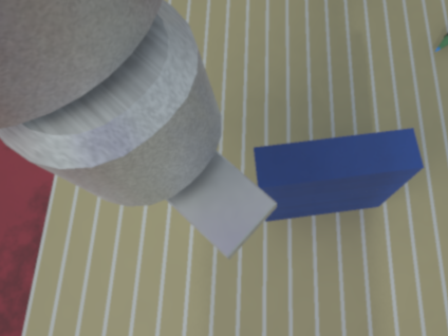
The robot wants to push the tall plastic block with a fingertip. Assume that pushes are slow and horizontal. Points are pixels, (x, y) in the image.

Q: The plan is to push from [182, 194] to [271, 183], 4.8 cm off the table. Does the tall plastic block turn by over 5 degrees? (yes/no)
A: no
